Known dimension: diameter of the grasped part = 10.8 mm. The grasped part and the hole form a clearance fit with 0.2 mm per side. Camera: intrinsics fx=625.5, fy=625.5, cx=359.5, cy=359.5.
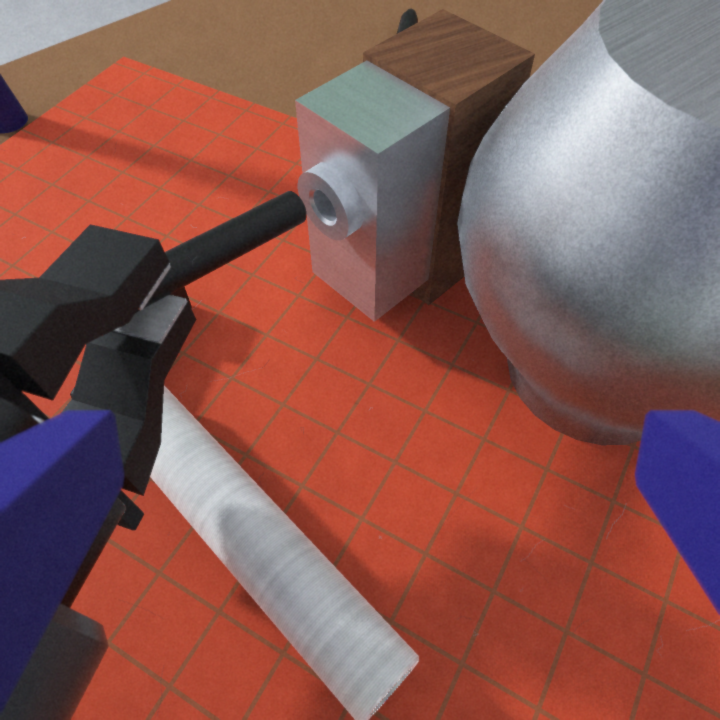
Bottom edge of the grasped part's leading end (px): [303, 222]
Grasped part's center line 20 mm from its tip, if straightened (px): [244, 239]
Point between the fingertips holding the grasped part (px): [146, 275]
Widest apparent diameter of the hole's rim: 35 px
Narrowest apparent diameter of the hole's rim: 16 px

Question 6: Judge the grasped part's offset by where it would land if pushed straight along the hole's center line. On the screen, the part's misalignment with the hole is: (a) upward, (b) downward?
(a) upward

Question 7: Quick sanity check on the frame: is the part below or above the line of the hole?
Above

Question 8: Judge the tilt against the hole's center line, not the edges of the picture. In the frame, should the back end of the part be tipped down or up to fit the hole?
down

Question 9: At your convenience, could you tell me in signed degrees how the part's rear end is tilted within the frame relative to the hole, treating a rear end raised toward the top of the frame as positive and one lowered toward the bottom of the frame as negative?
+4°

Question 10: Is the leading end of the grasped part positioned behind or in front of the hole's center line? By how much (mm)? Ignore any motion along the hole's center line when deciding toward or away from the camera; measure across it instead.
0.6 mm in front
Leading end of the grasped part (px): [294, 207]
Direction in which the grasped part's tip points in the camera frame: [0.68, -0.51, 0.52]
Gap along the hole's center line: 8.7 mm
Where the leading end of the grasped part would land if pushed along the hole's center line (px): [315, 194]
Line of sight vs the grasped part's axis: 56°

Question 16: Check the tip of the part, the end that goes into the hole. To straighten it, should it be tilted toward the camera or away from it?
Toward the camera

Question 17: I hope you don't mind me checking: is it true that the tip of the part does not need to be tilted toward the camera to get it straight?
No
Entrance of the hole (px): [322, 207]
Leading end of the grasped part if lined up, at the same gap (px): [302, 220]
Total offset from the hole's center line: 4.7 mm
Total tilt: 9°
